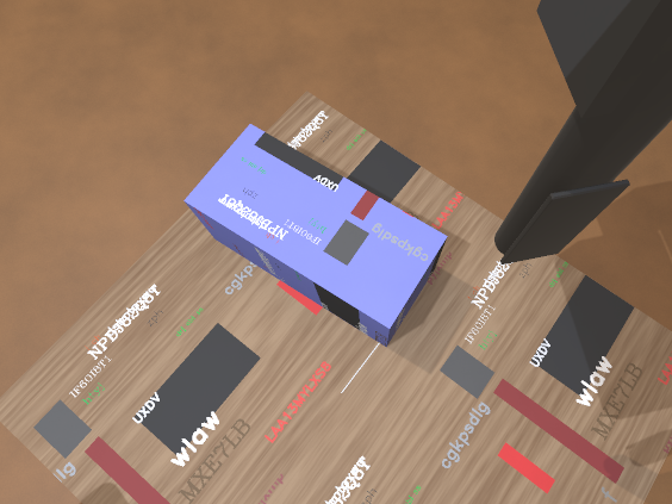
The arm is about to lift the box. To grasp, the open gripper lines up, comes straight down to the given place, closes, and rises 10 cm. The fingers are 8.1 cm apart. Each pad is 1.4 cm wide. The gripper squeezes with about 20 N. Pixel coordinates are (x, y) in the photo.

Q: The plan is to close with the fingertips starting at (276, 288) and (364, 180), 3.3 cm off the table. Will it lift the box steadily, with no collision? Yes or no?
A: Yes
